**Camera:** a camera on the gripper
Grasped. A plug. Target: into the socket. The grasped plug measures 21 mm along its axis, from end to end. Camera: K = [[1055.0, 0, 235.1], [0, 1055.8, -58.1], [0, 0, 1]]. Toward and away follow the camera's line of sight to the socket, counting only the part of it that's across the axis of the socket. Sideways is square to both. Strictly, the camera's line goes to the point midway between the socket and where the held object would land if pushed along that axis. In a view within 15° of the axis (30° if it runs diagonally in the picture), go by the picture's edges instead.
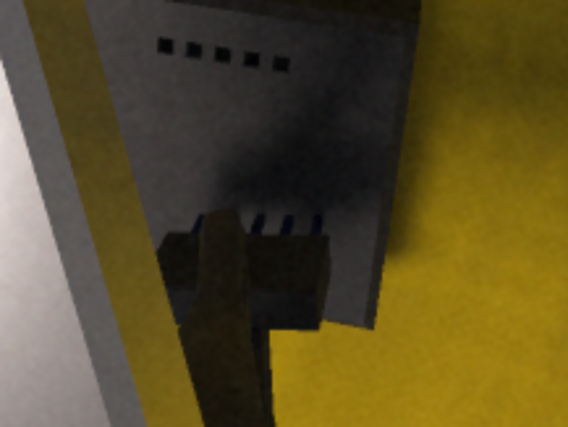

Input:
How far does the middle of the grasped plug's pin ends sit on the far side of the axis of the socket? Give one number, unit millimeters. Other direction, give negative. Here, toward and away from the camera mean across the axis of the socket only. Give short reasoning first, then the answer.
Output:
Leading end at [261, 218], socket at [222, 55]
Gap along the axis ≈ 1.4 mm
Pushed straight in, it lands at [263, 212]
Its miss has a component of 125.8 px farther from the camera
Scale that way ≈ 7.6 px/mm
Offset = 125.8 / 7.6 = 16.6 mm
Final answer: 16.6
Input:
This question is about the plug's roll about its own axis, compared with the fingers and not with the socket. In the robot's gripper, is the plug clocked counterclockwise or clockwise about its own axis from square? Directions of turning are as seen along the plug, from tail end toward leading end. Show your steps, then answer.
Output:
Across its leading end, its midline runs from [200, 217] to [323, 219]
Square in the fingers, that would run from [202, 226] to [321, 209]
So it's rolled about 10° clockwise
Final answer: Clockwise
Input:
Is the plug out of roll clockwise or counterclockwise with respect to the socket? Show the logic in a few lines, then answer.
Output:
Across its leading end, its midline runs from [200, 217] to [323, 219]
Matched to the socket, that would run from [200, 206] to [322, 229]
So it's rolled about 10° counterclockwise
Final answer: Counterclockwise
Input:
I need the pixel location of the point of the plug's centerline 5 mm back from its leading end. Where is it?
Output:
[254, 237]
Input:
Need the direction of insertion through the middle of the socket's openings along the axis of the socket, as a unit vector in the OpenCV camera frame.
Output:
[0.19, -0.23, 0.96]
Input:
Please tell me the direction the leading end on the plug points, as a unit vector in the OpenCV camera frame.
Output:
[0.19, -0.19, 0.96]
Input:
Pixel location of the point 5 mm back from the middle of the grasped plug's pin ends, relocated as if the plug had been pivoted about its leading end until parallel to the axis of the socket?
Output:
[254, 238]
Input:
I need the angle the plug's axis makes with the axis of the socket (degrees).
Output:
2 degrees
